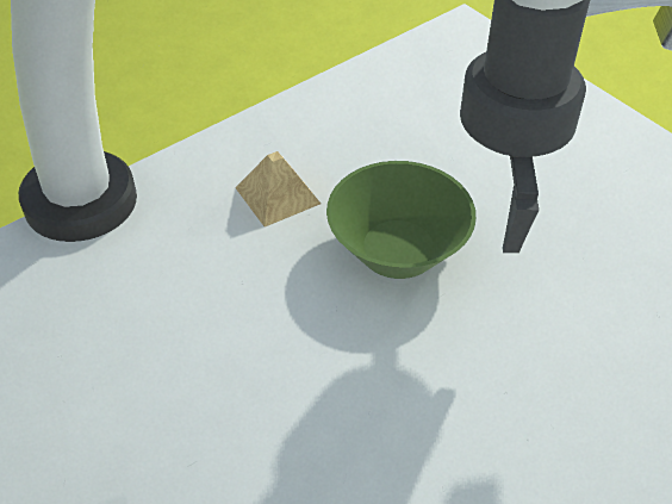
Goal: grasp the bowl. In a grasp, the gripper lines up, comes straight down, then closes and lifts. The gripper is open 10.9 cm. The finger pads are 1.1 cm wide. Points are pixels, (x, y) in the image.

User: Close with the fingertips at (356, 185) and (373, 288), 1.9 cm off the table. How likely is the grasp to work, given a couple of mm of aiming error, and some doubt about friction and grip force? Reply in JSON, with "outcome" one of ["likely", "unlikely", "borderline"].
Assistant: {"outcome": "borderline"}
